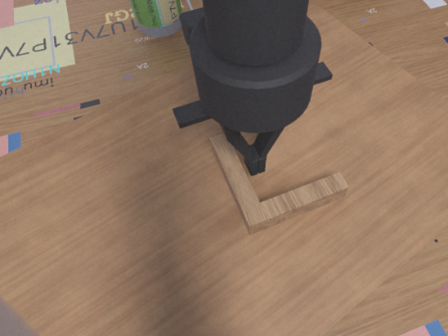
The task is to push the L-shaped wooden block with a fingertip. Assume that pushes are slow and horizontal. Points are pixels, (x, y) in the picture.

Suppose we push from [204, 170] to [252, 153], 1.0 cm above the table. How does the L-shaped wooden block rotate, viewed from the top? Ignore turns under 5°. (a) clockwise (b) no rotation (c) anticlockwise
a
